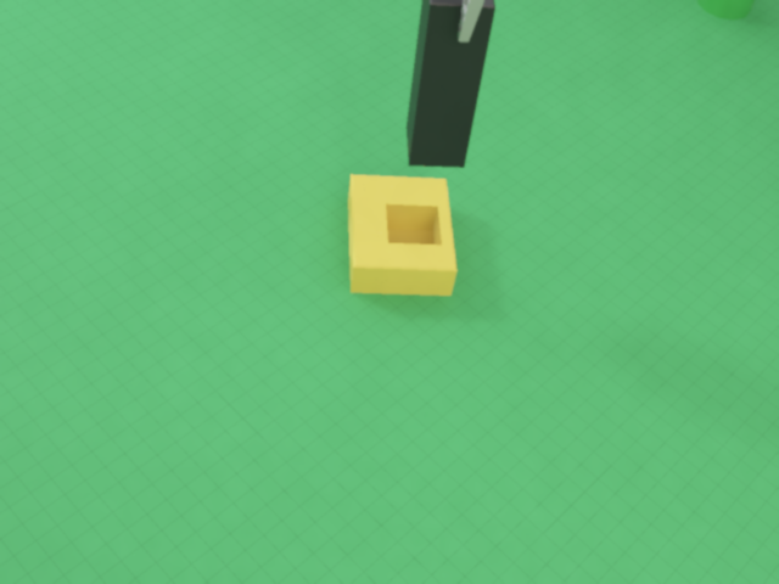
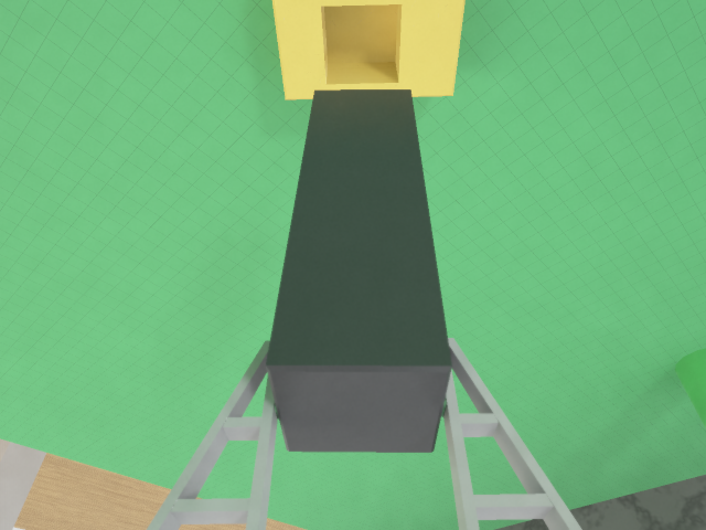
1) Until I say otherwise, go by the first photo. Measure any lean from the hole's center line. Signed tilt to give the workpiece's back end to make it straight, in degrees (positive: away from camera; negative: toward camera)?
+2°
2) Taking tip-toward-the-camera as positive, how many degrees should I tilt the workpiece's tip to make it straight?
2 degrees
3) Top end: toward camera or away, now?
toward
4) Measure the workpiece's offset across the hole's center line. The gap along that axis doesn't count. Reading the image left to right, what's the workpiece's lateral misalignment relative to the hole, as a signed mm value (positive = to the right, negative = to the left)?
+4 mm
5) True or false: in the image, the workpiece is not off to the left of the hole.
True
